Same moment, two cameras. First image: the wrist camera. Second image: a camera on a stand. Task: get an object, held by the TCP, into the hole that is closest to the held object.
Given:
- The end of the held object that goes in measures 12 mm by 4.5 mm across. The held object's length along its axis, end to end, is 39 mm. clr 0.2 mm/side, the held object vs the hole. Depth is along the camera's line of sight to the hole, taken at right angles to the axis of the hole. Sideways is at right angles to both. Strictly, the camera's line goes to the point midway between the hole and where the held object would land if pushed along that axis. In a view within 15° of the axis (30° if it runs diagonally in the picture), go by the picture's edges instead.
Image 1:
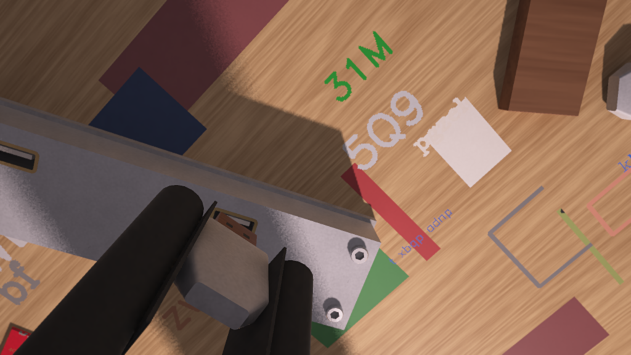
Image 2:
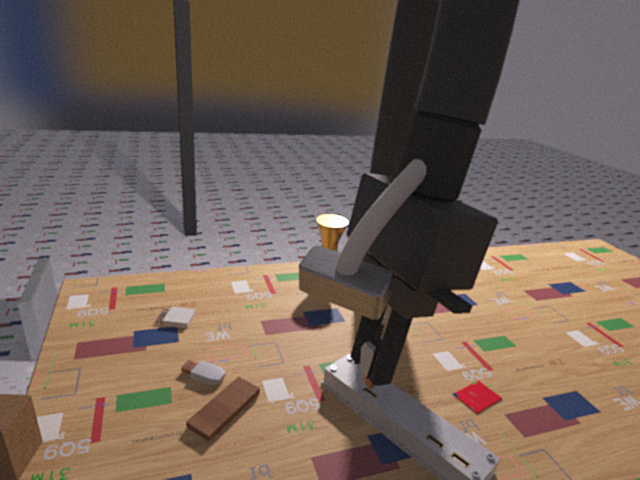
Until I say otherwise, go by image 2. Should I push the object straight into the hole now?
Not yet. Tilt the object's tail end 4° right, pivoting on its tip. Roll it 18° counterclockwise, as seen from its tail end. Shift the object 2.7 mm right and 1.8 mm away from the camera. Then guide it straight in.

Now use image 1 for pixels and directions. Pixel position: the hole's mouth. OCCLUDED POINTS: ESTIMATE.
[233, 223]

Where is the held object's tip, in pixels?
[234, 229]

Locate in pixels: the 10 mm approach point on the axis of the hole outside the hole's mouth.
[227, 236]

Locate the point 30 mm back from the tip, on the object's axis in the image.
[222, 282]

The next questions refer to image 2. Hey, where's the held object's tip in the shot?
[368, 383]

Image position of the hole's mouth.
[369, 392]

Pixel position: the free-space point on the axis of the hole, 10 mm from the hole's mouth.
[371, 383]

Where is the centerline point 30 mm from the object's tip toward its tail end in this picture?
[370, 355]

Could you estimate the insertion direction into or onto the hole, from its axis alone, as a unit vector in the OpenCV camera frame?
[-0.09, 0.89, 0.44]

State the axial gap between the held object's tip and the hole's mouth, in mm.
10.7 mm

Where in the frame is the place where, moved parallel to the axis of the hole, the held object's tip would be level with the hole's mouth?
[366, 393]

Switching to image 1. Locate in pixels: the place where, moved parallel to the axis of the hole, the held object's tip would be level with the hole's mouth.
[239, 215]

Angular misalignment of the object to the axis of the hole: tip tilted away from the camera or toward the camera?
Away

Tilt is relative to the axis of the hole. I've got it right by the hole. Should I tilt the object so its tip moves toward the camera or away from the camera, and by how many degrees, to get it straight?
Tip toward the camera, 4°

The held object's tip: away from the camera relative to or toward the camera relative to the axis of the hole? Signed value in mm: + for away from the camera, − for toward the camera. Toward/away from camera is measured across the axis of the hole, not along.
-3.0

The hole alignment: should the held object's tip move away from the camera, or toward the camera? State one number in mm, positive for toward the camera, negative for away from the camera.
-3.0
